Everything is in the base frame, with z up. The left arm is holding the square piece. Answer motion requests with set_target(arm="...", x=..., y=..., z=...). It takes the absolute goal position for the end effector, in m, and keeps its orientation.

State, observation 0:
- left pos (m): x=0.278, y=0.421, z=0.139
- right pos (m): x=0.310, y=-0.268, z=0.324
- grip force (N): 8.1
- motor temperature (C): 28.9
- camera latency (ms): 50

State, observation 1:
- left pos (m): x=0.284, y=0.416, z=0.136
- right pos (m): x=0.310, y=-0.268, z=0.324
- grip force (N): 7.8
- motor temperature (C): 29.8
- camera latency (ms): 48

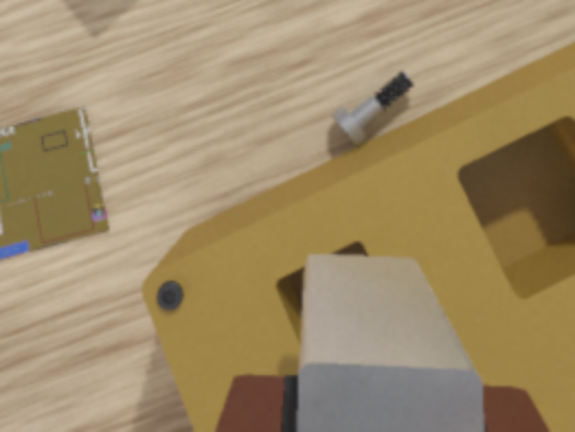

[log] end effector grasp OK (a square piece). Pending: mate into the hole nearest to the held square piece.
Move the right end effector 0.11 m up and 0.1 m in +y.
set_target(arm="right", x=0.310, y=-0.168, z=0.434)
